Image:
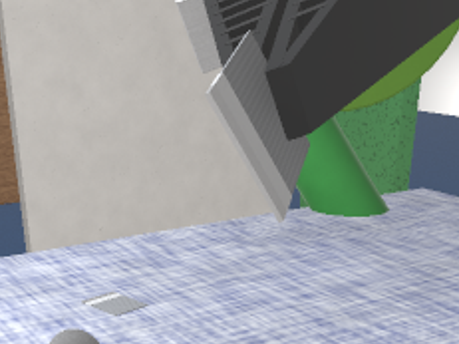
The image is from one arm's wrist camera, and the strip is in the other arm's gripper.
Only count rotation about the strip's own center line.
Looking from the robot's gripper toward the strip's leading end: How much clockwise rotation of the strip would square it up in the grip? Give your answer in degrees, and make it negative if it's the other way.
-10
